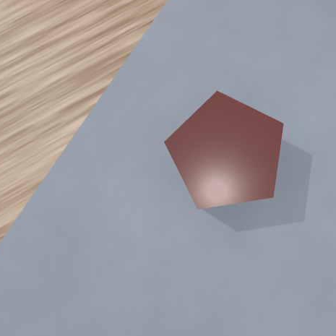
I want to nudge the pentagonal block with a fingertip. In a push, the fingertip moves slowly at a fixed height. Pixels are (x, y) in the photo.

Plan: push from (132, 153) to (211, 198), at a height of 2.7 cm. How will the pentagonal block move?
It slides, and turns counterclockwise by about 25° (seen from above).
